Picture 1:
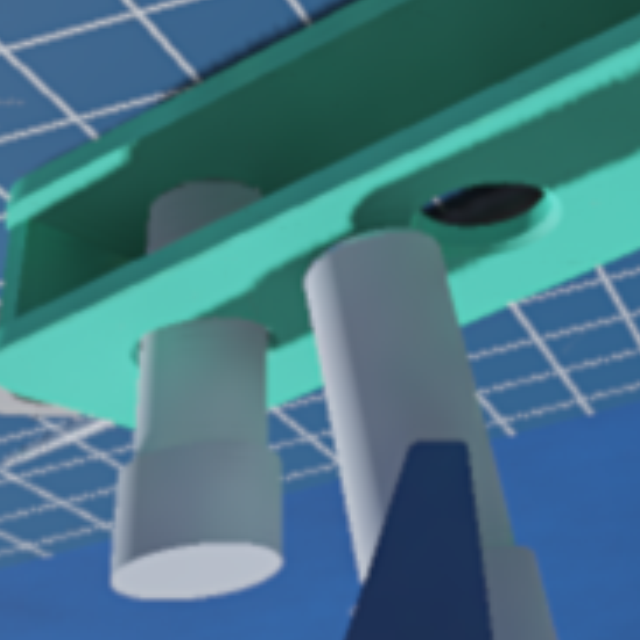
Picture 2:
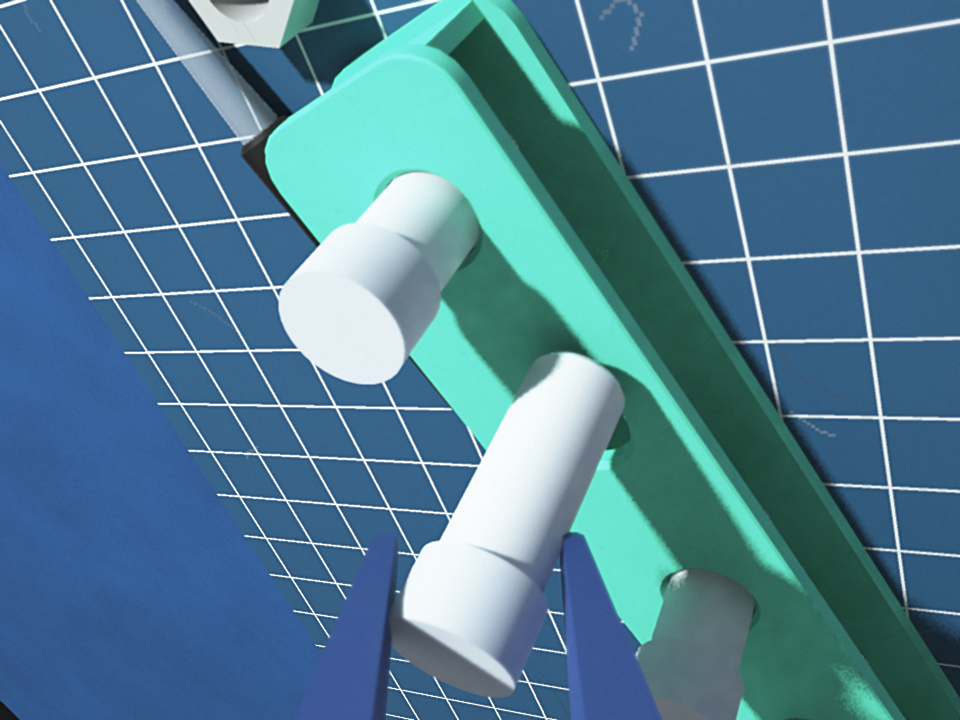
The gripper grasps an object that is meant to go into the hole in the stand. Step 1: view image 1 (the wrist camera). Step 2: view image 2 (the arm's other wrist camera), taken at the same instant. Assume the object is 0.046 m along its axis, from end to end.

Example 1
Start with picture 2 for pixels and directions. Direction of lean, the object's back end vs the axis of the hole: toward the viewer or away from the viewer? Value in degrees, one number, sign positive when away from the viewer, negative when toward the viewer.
9
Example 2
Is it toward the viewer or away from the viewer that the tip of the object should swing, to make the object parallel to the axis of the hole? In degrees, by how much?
9° away
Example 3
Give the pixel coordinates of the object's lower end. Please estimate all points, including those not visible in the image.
[578, 383]
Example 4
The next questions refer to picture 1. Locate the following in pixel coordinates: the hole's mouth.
[486, 221]
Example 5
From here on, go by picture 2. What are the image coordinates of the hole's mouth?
[581, 430]
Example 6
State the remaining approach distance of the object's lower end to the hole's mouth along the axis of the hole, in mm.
3 mm
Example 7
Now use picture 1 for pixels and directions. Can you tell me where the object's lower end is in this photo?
[372, 258]
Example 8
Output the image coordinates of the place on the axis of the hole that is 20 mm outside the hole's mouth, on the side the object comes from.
[505, 392]
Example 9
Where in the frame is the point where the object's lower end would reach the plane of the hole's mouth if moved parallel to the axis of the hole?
[370, 233]
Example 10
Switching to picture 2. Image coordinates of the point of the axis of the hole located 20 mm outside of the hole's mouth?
[537, 523]
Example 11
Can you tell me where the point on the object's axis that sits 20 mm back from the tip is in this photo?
[527, 491]
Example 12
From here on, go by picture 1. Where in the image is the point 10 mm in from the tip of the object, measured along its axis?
[390, 343]
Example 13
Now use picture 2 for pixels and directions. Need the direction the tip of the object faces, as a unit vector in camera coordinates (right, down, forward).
[0.41, -0.72, 0.56]
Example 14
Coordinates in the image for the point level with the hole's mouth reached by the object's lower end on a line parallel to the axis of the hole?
[585, 370]
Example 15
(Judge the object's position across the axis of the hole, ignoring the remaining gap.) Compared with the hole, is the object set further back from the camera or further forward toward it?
Further forward
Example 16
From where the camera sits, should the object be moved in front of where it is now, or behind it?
behind
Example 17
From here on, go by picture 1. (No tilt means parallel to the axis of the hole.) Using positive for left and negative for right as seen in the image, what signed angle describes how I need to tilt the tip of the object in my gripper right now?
-9°
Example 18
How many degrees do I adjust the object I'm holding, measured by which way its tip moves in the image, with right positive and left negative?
9°
